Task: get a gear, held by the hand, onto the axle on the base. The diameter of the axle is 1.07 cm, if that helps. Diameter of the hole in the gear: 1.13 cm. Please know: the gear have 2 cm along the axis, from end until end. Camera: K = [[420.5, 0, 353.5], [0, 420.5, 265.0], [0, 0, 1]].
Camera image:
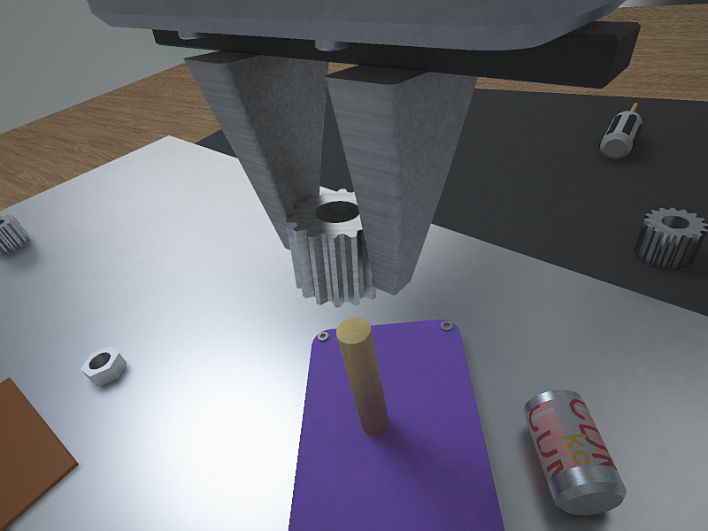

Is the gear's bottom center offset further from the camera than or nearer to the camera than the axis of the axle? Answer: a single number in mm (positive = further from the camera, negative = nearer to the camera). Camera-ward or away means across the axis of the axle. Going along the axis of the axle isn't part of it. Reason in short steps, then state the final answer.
Bottom at (342, 276), axle at (353, 330)
Gap along the axis ≈ 21.3 mm
Pushed straight on, it lands at (354, 328)
Its miss has a component of 1.1 px further from the camera
Scale that way ≈ 2.45 px/mm
Offset = 1.1 / 2.45 = 0.4 mm
=> +0.4
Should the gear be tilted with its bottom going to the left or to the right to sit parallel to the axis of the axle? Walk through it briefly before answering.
Bottom at (342, 276)
10 mm back along its center line: (340, 245)
If it were straight, that would be at (335, 247)
The difference has a component of 4.7 px to the right
At about 3.88 px/mm, that's 4.7 / 3.88 = 1.2 mm
Its rear end leans asin(1.2 / 10) = 7° that way, so its bottom points to the left
=> Right
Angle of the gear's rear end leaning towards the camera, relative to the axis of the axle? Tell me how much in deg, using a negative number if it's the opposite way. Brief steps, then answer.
If it were straight, the gear would be seen about 50° from end-on
It's seen about 53° from end-on
Its rear end leans 53 - 50 = 3° further from the camera, so its bottom points nearer to the camera
=> -3
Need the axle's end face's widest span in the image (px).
35
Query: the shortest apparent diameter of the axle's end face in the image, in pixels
26
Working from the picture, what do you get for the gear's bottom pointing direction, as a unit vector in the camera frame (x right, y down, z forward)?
[0.05, 0.81, 0.58]
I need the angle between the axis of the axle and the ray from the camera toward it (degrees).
42
